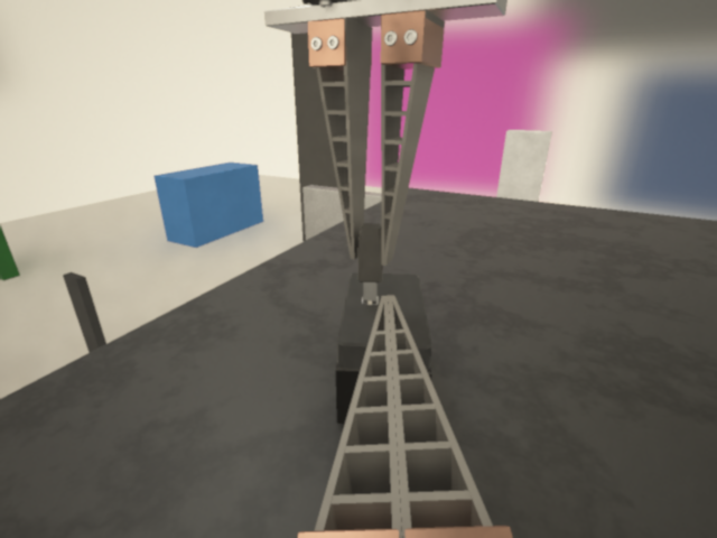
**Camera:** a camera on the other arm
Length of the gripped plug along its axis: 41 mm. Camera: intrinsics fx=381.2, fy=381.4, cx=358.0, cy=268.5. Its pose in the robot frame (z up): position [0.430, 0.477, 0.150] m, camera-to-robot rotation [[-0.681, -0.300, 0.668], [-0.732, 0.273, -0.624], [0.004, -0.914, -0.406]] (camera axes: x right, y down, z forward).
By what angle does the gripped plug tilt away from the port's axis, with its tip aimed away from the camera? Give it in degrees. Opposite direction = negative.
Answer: -0.4
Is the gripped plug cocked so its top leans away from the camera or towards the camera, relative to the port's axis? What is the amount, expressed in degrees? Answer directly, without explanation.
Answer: 0.4° away
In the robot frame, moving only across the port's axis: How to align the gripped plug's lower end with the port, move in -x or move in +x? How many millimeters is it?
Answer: 0.0 mm
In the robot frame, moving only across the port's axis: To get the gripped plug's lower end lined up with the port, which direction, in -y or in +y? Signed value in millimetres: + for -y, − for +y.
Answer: -0.1
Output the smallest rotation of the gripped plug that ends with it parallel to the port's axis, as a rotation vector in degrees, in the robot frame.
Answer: [0, 0, 0]
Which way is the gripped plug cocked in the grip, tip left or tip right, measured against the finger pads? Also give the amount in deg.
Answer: 0.0°
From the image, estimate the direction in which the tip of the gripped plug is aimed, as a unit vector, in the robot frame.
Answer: [0.00, 0.01, -1.00]
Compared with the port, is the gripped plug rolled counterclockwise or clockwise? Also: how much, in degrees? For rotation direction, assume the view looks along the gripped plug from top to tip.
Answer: Can't tell exactly from this view: somewhere between 11.0° clockwise and 25.0° counterclockwise. I'd look again from closer, or from another side.
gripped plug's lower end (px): [370, 297]
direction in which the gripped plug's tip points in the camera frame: [-0.01, 0.92, 0.40]
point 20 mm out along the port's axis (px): [370, 267]
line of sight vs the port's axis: 61.4°
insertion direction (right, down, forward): [0.00, 0.91, 0.41]
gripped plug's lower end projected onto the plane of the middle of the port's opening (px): [370, 300]
